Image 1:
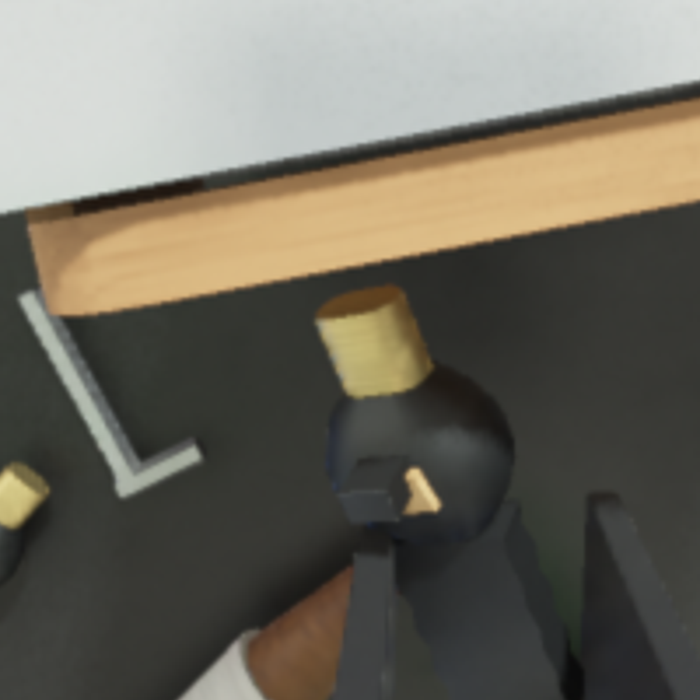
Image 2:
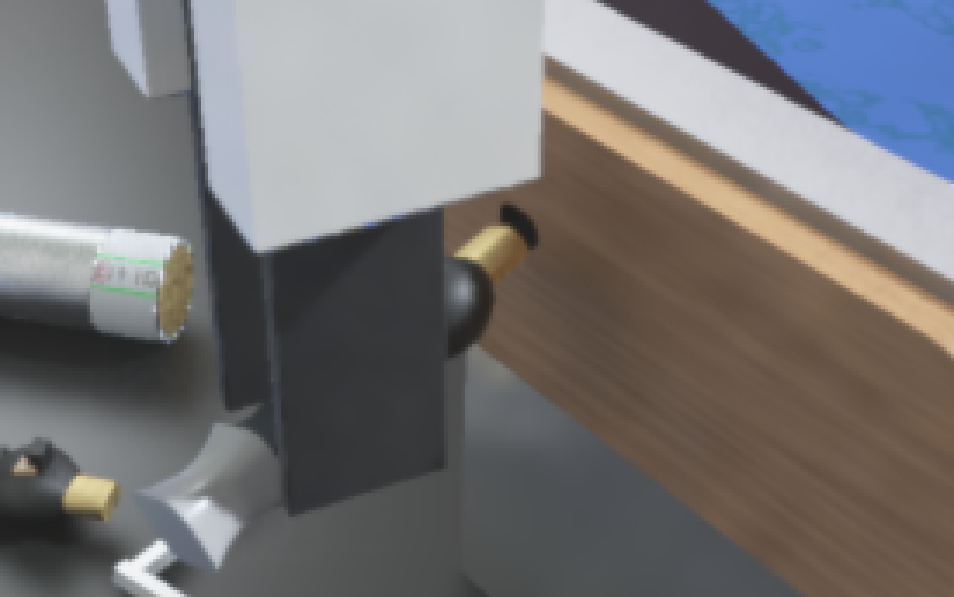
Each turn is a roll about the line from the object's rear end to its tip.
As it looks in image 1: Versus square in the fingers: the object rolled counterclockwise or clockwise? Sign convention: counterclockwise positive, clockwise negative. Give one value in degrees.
-21

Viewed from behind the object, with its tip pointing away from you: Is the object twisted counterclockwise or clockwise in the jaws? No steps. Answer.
Counterclockwise

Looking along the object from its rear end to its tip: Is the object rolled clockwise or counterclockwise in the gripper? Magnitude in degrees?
Counterclockwise, 21°

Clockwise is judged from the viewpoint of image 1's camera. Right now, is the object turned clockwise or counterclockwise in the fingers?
Clockwise
